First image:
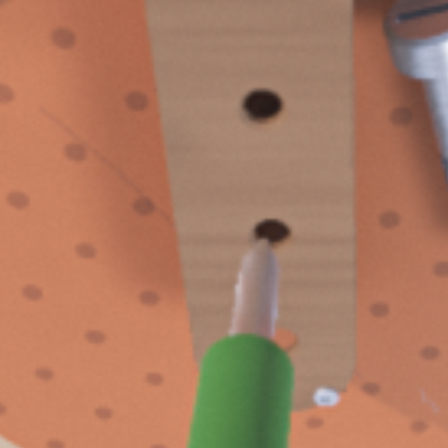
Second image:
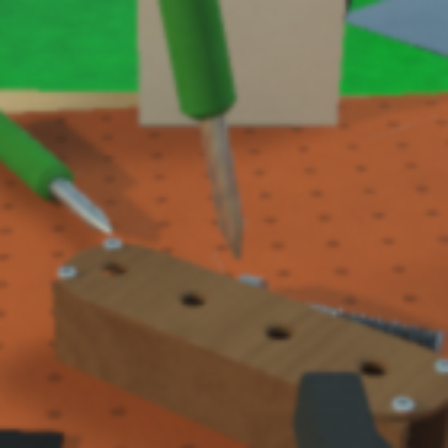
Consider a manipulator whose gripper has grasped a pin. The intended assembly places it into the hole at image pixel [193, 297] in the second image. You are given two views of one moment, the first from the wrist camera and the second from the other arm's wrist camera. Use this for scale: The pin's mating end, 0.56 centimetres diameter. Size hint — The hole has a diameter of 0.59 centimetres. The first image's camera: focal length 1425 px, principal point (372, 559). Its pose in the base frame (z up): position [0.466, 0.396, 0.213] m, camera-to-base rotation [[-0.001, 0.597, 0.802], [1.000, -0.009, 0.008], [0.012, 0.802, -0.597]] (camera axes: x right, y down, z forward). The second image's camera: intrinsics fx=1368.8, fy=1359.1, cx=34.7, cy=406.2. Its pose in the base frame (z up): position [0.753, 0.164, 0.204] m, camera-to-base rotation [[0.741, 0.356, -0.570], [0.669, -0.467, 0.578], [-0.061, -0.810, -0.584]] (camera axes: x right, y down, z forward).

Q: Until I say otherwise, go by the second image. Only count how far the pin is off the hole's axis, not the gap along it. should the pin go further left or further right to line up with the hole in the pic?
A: further left

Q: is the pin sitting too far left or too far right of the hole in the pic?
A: too far right

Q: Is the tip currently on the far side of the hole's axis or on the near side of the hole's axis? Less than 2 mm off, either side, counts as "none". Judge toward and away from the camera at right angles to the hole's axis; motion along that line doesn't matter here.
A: Near side

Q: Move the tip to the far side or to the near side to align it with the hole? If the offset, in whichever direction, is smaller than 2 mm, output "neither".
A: Far side

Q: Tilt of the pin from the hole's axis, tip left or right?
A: Right

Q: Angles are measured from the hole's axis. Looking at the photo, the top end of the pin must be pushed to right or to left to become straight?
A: right

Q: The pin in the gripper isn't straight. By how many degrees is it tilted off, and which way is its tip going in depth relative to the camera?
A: 7°, tip toward the camera
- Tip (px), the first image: (264, 240)
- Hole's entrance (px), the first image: (262, 110)
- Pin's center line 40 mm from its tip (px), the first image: (244, 393)
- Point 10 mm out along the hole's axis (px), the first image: (260, 154)
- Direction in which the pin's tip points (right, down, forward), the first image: [0.00, -0.64, 0.77]
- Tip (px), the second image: (238, 260)
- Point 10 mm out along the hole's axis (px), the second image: (194, 260)
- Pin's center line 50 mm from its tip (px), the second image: (195, 36)
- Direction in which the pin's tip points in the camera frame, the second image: [0.24, 0.86, 0.44]
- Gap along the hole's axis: 14.0 mm
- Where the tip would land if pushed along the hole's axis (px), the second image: (236, 314)
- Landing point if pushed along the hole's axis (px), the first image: (267, 178)

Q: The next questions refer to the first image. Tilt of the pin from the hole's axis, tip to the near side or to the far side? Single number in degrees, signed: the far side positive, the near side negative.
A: 13

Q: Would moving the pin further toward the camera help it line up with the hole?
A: Yes

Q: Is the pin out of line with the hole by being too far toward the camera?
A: No
